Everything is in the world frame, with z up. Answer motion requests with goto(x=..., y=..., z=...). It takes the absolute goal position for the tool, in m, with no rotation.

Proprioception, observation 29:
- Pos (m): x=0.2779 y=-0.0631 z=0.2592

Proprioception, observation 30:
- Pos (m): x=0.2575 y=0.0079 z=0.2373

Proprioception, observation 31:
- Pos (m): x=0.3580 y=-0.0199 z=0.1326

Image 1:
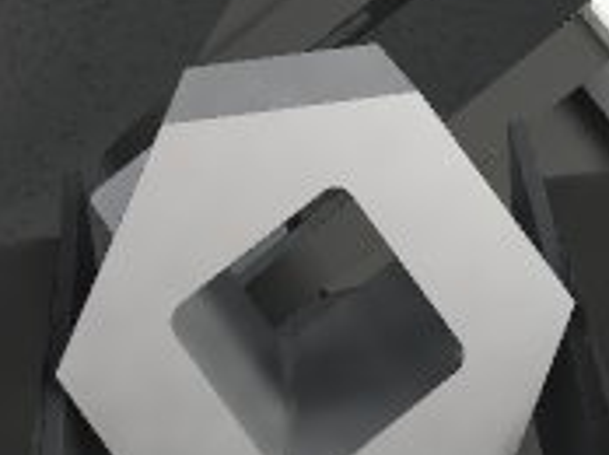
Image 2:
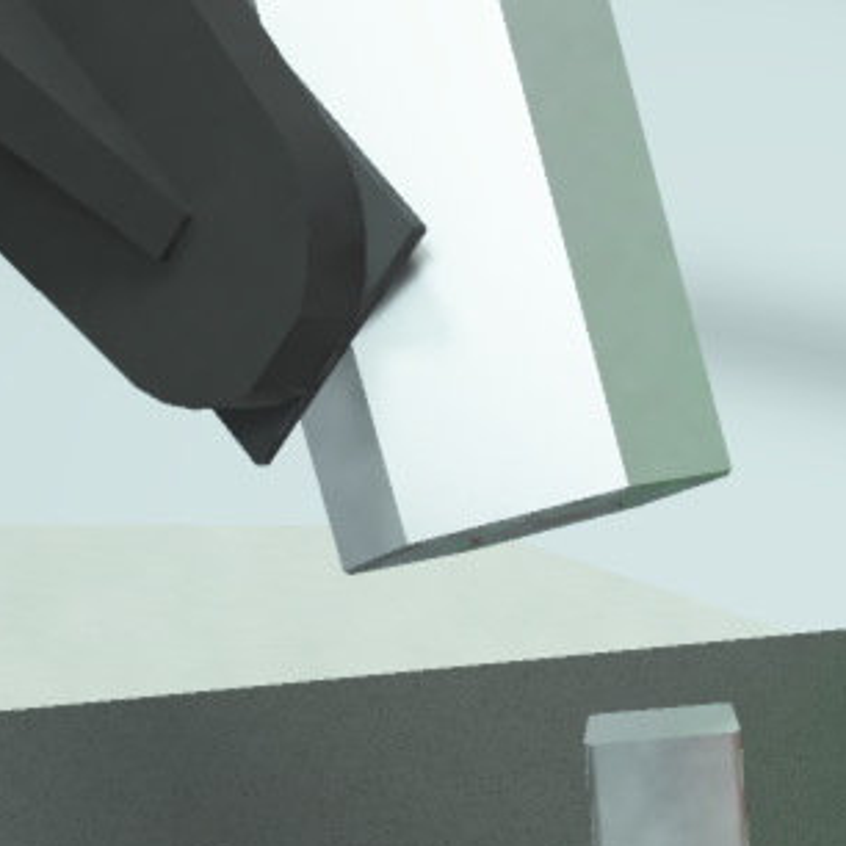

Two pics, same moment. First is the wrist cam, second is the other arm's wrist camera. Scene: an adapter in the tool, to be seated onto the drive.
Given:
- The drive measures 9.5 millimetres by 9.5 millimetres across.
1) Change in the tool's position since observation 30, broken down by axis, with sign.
x=0.1005 y=-0.0278 z=-0.1047
